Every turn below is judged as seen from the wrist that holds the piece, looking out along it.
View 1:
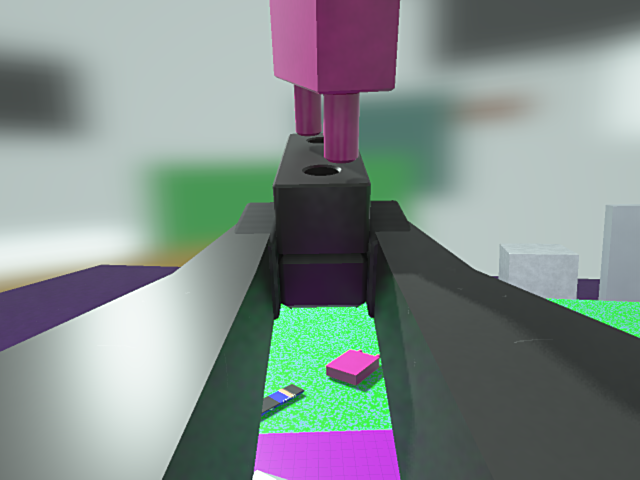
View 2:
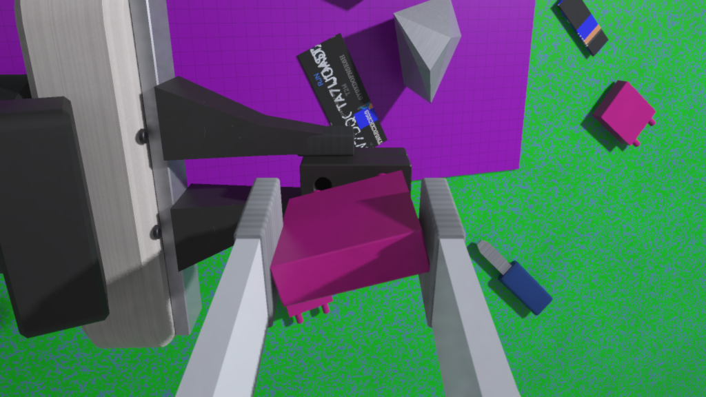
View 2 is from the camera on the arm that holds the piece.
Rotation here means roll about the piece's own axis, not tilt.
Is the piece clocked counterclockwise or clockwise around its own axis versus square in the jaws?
counterclockwise

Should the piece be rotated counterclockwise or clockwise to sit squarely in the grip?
clockwise
